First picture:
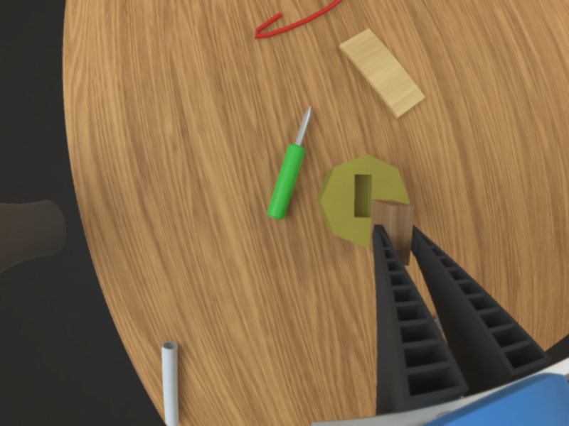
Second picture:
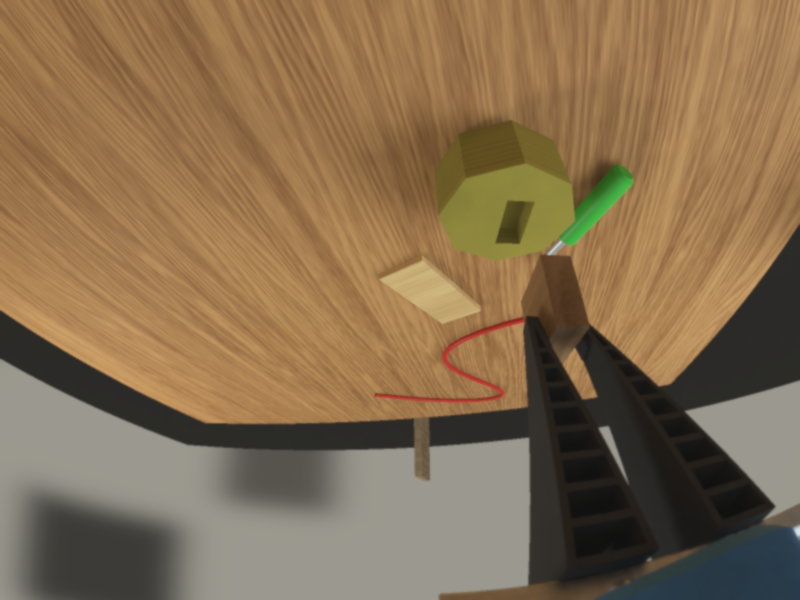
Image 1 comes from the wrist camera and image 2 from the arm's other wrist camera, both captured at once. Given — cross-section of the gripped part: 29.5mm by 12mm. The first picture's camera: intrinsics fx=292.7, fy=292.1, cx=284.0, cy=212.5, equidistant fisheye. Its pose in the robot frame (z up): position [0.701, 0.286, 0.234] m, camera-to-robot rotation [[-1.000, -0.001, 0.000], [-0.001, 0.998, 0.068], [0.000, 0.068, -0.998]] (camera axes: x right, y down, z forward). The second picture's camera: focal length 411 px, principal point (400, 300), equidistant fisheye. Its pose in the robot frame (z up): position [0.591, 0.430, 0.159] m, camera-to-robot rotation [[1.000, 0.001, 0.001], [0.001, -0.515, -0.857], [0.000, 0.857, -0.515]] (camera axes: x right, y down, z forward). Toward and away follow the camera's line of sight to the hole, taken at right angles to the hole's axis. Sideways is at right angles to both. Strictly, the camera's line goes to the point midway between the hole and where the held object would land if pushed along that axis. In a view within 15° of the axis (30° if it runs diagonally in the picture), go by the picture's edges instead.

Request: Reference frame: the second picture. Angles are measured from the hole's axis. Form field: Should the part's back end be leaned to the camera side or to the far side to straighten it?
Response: The back end should be leaned 4° to the far side.

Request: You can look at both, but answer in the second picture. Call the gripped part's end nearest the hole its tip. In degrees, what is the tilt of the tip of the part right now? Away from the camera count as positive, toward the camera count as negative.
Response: +4°

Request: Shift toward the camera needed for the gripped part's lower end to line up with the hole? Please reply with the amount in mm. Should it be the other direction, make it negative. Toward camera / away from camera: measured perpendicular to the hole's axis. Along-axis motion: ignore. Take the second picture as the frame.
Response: -14.5

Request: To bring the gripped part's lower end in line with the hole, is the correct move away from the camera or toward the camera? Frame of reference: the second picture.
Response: away

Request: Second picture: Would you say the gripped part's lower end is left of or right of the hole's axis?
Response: right

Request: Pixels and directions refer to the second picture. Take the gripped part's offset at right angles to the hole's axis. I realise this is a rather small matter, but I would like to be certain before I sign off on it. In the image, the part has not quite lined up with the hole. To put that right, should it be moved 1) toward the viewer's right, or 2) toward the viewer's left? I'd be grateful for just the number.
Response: 2
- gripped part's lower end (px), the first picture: (380, 225)
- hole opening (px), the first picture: (363, 196)
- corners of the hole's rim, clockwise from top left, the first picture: (354, 174), (371, 174), (371, 217), (354, 217)
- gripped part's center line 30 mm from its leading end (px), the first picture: (400, 236)
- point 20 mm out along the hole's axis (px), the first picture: (371, 196)
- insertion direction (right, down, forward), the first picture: [0.00, -0.07, 1.00]
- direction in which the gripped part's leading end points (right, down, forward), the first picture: [-0.02, -0.14, 0.99]
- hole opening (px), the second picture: (514, 223)
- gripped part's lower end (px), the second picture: (544, 279)
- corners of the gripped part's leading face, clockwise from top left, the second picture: (539, 253), (570, 255), (547, 301), (520, 301)
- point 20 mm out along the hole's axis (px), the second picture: (521, 257)
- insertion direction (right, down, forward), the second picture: [0.00, -0.86, 0.51]
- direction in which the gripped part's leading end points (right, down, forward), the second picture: [0.02, -0.82, 0.57]
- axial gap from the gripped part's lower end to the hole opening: 42.9 mm
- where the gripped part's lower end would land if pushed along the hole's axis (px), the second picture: (524, 199)
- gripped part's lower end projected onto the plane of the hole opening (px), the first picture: (361, 218)

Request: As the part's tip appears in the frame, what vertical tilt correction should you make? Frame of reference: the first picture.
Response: Tip tilted down

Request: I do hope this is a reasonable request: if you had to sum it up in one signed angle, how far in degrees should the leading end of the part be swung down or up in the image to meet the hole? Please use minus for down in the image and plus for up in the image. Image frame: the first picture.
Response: -4°
